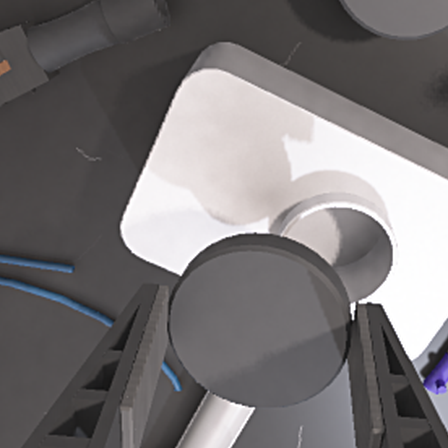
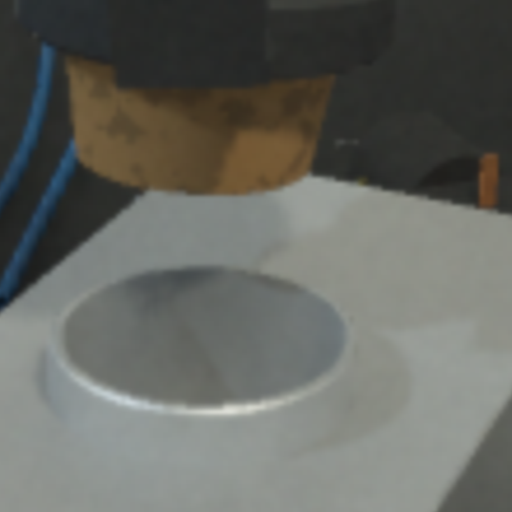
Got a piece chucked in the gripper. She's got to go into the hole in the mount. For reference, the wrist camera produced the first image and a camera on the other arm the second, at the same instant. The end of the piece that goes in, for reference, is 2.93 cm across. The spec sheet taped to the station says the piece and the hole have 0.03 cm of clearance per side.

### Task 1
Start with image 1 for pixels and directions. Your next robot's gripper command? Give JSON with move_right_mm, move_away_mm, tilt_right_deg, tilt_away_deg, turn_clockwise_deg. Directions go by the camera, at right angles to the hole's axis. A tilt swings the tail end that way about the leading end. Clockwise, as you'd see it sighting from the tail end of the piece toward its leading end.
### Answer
{"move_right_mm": 17.1, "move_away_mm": -0.5, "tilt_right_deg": 6, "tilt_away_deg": 4, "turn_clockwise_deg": 0}
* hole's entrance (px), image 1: [336, 258]
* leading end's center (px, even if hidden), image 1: [270, 285]
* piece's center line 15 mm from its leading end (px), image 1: [261, 314]
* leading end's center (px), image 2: [193, 157]
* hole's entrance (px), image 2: [205, 331]
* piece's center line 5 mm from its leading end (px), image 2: [197, 114]
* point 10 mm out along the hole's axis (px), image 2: [207, 246]
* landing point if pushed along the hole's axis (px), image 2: [191, 259]
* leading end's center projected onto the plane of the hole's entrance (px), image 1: [272, 261]
